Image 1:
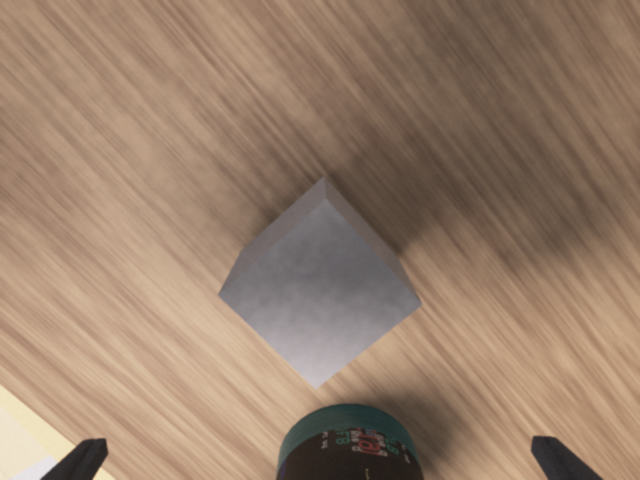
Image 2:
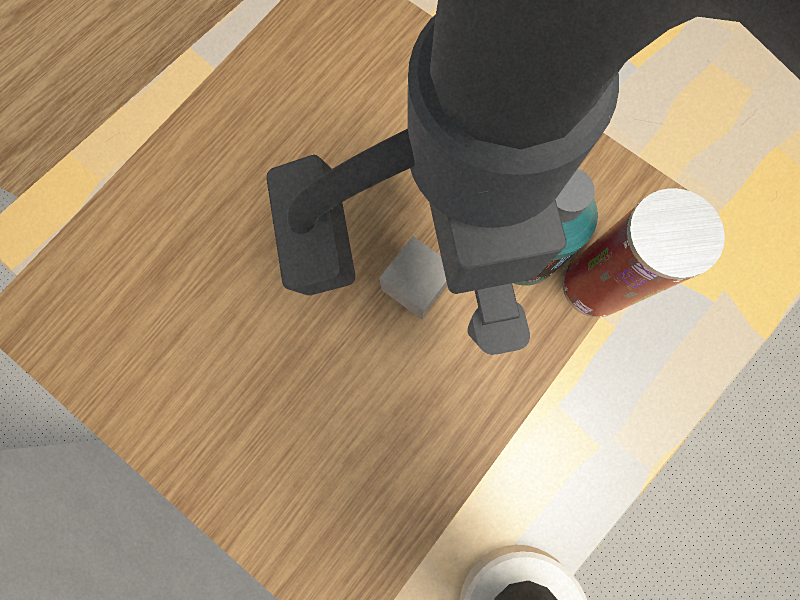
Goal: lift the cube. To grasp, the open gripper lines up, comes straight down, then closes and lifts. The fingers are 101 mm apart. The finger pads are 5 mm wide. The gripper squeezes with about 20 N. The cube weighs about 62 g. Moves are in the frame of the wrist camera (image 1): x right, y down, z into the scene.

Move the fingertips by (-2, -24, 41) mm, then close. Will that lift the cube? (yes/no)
no

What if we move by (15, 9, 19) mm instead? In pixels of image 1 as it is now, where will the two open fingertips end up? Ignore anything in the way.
(193, 446) and (553, 444)

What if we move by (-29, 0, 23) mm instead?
(46, 409) and (395, 407)

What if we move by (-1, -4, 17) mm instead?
(135, 403) and (500, 400)

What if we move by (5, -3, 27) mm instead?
(166, 394) and (505, 392)

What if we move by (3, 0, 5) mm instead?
(128, 436) and (532, 434)

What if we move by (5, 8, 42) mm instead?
(181, 414) and (487, 412)
